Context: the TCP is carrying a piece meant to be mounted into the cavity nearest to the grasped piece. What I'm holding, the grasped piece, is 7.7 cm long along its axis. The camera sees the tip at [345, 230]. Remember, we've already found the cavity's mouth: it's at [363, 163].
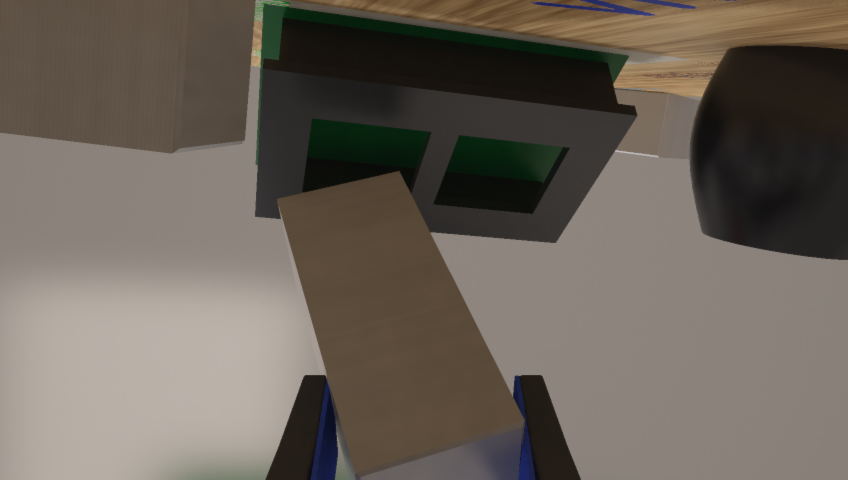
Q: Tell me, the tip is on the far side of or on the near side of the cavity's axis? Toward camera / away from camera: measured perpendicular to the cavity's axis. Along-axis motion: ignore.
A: near side

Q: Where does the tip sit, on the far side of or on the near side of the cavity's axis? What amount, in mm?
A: near side, 5 mm

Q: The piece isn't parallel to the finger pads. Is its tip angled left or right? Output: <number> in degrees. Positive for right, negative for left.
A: -18

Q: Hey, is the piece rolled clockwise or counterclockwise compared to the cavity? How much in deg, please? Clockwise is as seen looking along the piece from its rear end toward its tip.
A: counterclockwise, 12°

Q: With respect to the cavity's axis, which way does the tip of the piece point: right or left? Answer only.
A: left

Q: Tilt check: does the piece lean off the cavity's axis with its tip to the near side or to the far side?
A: far side

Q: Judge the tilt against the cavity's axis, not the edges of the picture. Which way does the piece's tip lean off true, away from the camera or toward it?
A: Away

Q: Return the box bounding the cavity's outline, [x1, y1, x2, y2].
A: [302, 118, 431, 202]

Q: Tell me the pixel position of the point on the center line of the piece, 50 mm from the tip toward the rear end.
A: [401, 380]

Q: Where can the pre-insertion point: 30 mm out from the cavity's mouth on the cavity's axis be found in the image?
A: [363, 254]

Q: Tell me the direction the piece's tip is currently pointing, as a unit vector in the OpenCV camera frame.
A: [-0.31, -0.63, 0.71]

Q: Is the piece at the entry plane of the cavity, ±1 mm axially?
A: no

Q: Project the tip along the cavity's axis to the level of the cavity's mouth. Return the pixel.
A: [347, 152]

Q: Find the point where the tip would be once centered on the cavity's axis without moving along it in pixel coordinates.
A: [363, 240]
